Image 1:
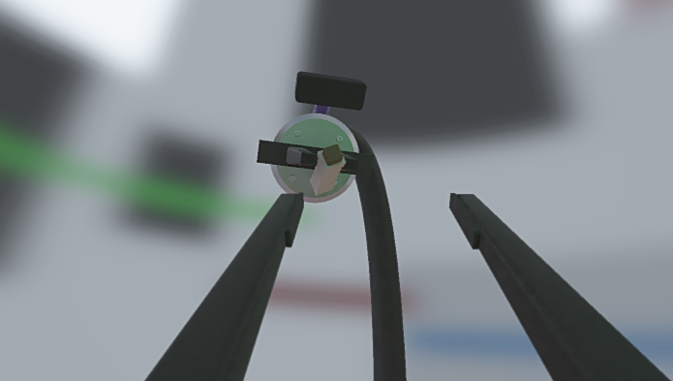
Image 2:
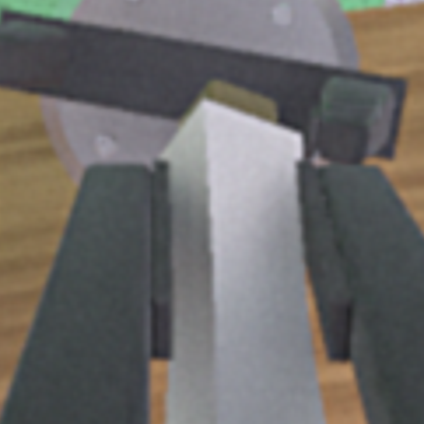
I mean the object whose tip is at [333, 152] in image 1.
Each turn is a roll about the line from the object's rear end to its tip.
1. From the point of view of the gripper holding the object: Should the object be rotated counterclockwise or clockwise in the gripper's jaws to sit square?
counterclockwise

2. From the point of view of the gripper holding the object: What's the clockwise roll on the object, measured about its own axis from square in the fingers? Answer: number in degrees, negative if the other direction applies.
+27

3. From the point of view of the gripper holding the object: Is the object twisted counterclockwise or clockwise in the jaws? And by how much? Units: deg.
clockwise, 27 deg
